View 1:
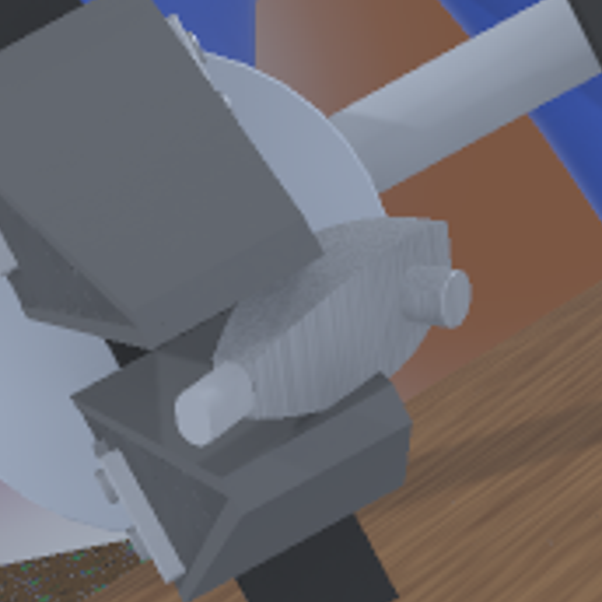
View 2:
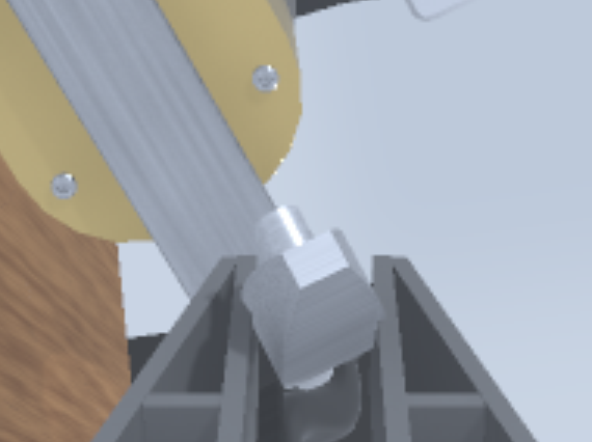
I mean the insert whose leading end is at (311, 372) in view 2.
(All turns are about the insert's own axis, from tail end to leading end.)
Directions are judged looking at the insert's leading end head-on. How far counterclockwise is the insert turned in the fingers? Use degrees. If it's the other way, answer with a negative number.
-27
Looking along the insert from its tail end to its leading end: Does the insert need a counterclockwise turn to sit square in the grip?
No
